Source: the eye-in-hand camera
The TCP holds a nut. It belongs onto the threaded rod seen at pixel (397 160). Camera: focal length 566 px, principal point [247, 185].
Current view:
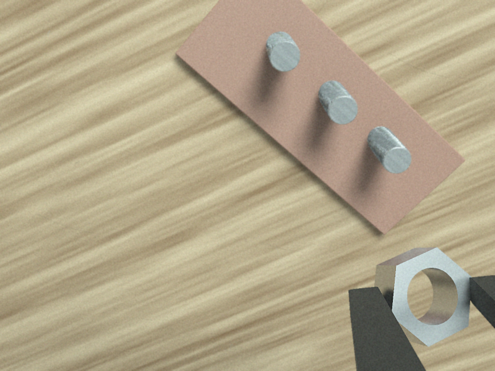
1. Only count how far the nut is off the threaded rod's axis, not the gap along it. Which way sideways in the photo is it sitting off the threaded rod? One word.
left
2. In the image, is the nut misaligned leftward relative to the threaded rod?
Yes
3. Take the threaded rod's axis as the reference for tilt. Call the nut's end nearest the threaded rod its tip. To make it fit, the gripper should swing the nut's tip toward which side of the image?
Right
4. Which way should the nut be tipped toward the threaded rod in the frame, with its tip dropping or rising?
rising
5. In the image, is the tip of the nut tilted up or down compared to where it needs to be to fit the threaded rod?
down
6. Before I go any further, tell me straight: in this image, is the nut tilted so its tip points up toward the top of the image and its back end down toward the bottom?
No
